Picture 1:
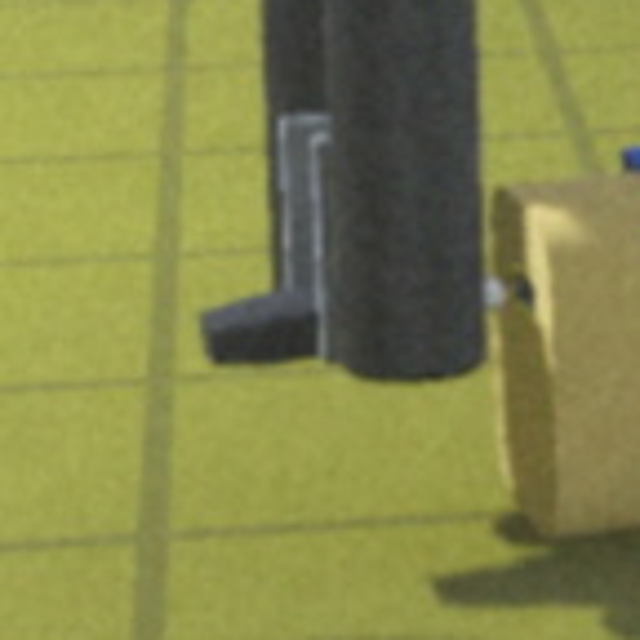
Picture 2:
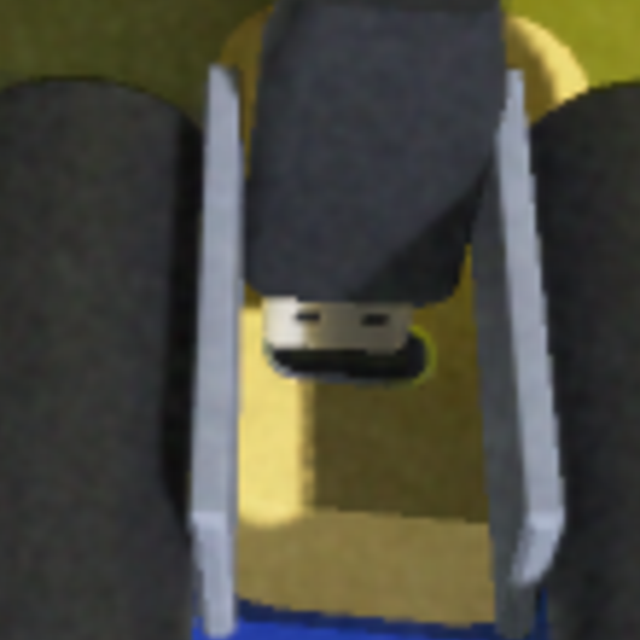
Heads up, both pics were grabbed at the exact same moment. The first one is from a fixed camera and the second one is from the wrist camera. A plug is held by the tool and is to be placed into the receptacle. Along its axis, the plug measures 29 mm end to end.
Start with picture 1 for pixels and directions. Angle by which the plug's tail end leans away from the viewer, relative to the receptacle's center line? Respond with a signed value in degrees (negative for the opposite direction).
4

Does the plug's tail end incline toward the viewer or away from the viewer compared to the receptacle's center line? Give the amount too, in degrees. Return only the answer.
4° away

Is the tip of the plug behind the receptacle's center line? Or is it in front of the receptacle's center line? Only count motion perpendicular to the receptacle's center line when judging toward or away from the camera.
in front

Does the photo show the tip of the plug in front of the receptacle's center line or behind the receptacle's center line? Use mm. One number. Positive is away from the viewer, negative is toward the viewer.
-1.0
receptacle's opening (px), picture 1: (525, 290)
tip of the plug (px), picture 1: (498, 291)
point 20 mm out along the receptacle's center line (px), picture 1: (329, 311)
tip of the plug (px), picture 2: (334, 331)
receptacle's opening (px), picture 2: (349, 350)
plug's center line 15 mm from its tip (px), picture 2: (365, 167)
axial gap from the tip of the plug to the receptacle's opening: 3.1 mm
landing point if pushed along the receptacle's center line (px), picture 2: (332, 357)
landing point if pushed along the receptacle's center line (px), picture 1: (527, 288)

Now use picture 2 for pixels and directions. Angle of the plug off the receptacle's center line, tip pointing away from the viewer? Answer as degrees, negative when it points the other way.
-4

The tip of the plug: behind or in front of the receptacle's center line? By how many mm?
0.5 mm in front

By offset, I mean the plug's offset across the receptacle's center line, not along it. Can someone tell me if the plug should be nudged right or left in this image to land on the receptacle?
It should be nudged right.

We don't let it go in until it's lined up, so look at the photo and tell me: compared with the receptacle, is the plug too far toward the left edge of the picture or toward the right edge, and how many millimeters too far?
Toward the left edge, 0.9 mm
